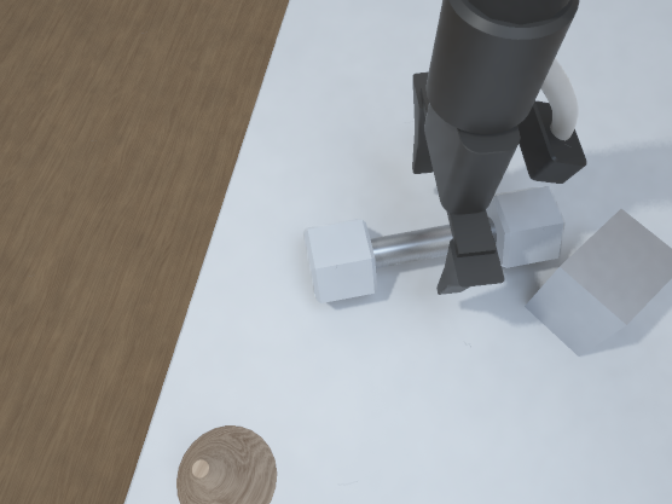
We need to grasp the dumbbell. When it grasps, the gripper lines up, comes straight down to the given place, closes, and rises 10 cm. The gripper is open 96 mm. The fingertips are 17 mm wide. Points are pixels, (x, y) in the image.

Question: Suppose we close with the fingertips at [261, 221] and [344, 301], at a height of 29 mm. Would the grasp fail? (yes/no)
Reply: yes
